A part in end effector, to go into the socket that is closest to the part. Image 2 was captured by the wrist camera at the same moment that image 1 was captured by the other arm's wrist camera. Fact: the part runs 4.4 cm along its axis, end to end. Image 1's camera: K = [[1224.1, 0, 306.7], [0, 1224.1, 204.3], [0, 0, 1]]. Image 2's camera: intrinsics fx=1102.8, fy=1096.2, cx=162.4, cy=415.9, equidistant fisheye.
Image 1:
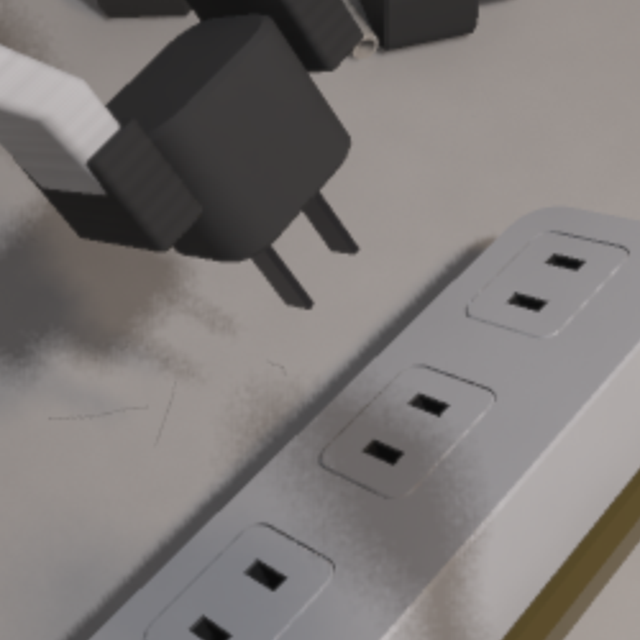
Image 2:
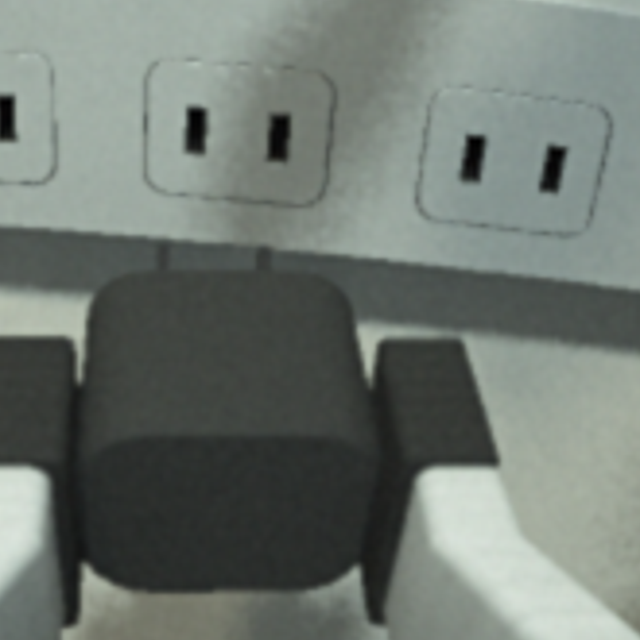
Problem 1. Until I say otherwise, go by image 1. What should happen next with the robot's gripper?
Swing the part's tail end 10° right, pivoting on its leading end. Shift the part 2.3 mm right and 4.3 mm to the near side. Then push it straight in.
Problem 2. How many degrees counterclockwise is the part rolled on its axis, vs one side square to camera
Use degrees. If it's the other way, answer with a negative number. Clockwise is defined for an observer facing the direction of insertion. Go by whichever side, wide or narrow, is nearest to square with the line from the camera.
26
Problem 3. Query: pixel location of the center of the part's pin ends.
(324, 278)
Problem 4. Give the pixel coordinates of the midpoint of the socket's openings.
(406, 427)
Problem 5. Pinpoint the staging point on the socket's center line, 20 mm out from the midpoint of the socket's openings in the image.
(368, 343)
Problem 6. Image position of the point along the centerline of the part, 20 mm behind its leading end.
(260, 191)
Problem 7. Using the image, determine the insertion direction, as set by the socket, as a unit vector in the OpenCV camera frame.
[0.36, 0.80, 0.48]
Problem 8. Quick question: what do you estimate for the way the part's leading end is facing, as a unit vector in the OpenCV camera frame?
[0.52, 0.72, 0.46]
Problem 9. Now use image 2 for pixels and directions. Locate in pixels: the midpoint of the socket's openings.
(237, 134)
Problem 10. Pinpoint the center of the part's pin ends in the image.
(212, 262)
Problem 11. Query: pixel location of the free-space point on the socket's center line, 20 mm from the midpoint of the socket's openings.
(225, 187)
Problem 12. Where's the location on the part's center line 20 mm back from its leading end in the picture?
(218, 362)
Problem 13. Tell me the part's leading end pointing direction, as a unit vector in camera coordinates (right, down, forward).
[0.00, -0.68, 0.73]
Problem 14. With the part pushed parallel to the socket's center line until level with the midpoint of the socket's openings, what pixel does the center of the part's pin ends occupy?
(233, 163)
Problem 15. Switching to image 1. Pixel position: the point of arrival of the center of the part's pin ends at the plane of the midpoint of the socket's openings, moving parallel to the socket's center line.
(387, 418)
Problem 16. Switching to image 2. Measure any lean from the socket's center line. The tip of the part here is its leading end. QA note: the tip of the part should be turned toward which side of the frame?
Right
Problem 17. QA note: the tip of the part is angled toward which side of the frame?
Left
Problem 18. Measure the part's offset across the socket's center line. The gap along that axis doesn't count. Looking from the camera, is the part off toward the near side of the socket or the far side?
Far side
